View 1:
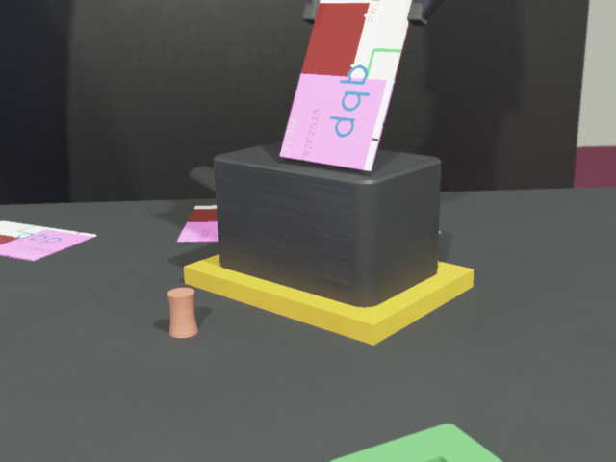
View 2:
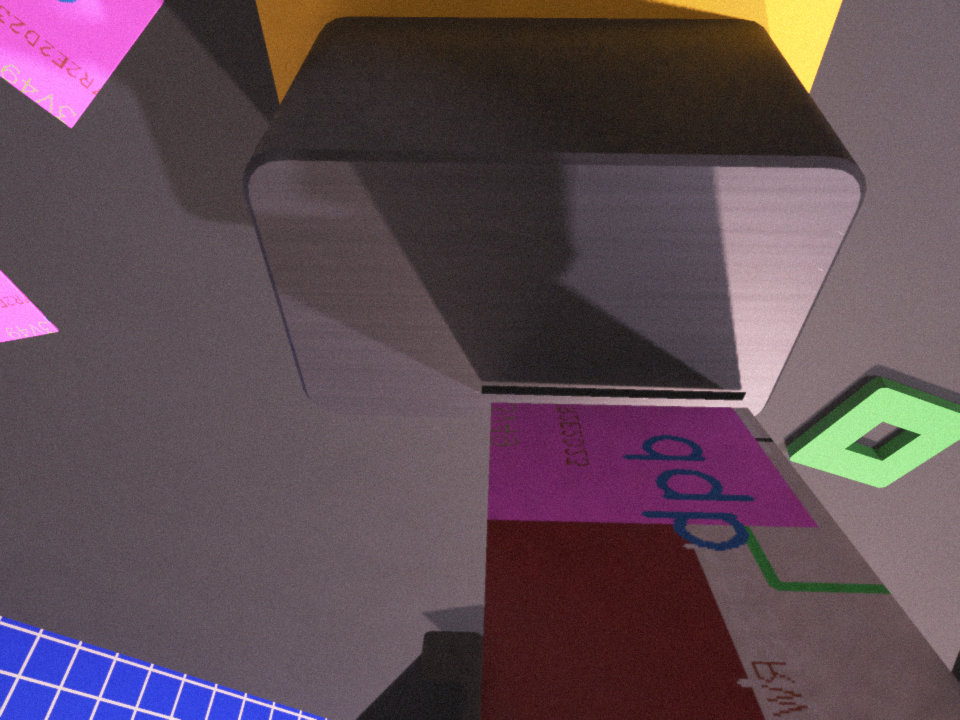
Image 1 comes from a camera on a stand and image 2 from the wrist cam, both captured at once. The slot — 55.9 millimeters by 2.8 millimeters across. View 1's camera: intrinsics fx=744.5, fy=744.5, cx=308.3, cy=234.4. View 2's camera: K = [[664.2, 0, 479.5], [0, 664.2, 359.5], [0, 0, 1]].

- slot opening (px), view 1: [322, 168]
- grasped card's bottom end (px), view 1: [323, 163]
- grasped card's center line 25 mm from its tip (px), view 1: [336, 111]
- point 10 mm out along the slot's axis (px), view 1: [322, 147]
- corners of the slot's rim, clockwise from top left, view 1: [276, 162], [280, 161], [373, 175], [369, 176]
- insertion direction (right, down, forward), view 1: [0.02, 0.96, 0.29]
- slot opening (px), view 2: [612, 393]
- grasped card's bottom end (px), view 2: [618, 406]
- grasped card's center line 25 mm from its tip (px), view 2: [641, 469]
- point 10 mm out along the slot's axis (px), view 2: [616, 430]
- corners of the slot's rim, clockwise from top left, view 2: [481, 385], [746, 392], [742, 400], [481, 393]
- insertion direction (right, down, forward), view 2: [0.04, -0.72, 0.69]
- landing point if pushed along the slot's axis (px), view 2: [617, 396]
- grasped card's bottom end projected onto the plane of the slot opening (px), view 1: [323, 169]
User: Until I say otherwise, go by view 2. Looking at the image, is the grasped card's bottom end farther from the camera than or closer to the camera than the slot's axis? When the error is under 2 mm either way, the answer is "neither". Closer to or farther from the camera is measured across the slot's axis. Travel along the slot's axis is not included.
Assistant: neither
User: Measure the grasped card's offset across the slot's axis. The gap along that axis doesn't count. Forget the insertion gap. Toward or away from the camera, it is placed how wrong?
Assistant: Too far away from the camera
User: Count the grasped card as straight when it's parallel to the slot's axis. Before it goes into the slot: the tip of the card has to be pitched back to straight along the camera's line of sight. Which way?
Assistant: Toward the lens
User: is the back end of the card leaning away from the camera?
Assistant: no
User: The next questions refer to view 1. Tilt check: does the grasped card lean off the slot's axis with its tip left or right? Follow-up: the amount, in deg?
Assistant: 15 degrees left
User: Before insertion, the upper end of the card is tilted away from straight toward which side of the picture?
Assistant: Right
